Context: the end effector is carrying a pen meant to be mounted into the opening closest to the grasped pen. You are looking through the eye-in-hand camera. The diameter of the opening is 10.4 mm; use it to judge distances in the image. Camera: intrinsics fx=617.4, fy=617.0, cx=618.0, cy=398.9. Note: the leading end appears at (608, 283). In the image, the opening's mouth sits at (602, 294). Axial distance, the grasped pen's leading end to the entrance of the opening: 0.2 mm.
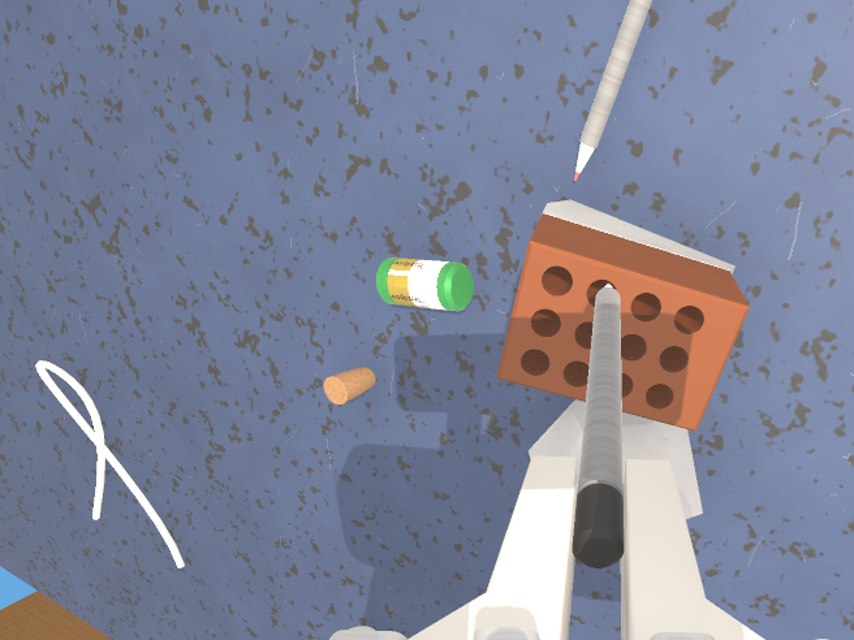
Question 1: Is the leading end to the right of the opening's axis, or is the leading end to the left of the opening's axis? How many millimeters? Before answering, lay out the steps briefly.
Leading end at (608, 283), opening at (602, 294)
Gap along the axis ≈ 0.2 mm
Pushed straight in, it lands at (608, 283)
Its miss has a component of 5.9 px to the right
Scale that way ≈ 2.98 px/mm
Offset = 5.9 / 2.98 = 2.0 mm
Answer: Right, 2.0 mm
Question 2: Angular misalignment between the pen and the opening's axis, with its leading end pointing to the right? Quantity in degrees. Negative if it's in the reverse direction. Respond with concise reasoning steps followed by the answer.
Leading end at (608, 283)
50 mm back along its center line: (606, 341)
If it were straight, that would be at (606, 342)
The difference has a component of 0.3 px to the left
At about 3.81 px/mm, that's 0.3 / 3.81 = 0.1 mm
Its back end leans asin(0.1 / 50) = 0° that way
Answer: 0
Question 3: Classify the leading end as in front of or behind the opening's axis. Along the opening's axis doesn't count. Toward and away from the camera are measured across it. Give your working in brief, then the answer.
Leading end at (608, 283), opening at (602, 294)
Gap along the axis ≈ 0.2 mm
Pushed straight in, it lands at (608, 283)
Its miss has a component of 11.0 px toward the viewer
Scale that way ≈ 2.88 px/mm
Offset = 11.0 / 2.88 = 3.8 mm
Answer: In front
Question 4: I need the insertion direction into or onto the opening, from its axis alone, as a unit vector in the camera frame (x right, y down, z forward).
[0.00, -0.47, 0.88]
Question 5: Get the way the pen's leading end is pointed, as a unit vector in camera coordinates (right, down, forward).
[0.00, -0.47, 0.88]
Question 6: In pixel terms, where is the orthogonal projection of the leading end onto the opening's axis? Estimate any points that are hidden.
(602, 294)
